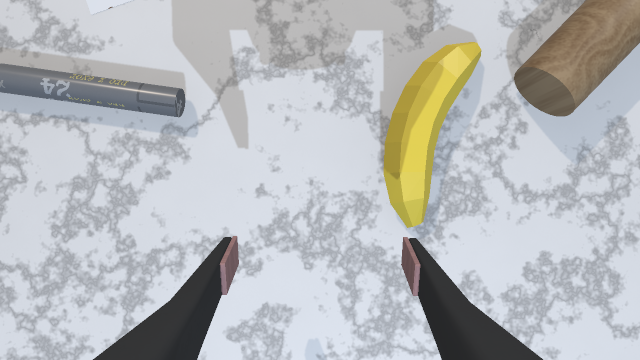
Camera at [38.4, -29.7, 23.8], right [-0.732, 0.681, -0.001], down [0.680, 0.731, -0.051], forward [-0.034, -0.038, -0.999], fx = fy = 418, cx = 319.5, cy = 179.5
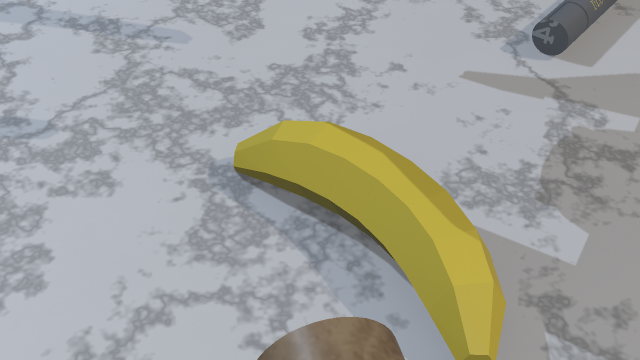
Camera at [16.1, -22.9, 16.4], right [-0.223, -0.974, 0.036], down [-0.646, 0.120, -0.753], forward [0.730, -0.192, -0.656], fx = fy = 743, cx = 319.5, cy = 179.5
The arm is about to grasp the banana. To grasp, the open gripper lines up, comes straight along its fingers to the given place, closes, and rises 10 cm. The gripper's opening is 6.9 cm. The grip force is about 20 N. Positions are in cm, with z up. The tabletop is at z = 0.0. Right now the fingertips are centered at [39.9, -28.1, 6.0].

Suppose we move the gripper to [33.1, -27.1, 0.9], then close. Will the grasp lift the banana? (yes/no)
yes

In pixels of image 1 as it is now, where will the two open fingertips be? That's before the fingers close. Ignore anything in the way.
[361, 169] and [487, 169]

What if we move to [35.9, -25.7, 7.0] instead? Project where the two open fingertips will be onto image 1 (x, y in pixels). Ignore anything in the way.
[347, 229] and [520, 230]

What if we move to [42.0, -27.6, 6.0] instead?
[208, 293] and [373, 294]

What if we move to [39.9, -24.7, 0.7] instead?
[300, 285] and [426, 286]
